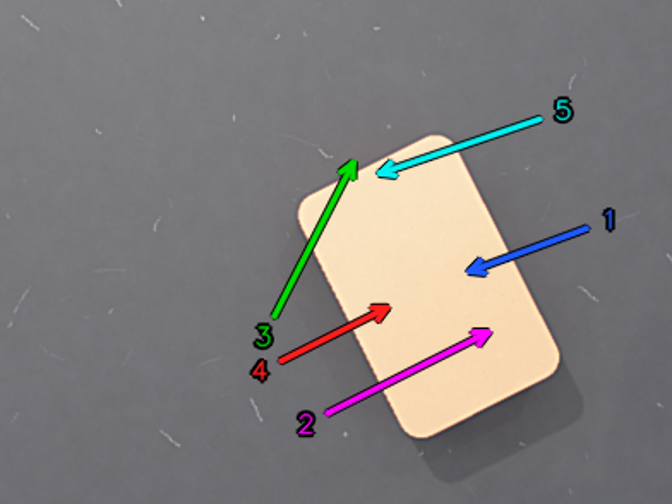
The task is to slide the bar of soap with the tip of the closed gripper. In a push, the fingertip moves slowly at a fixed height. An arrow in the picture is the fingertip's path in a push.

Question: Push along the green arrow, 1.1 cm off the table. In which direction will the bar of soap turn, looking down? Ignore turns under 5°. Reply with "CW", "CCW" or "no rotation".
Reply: CW
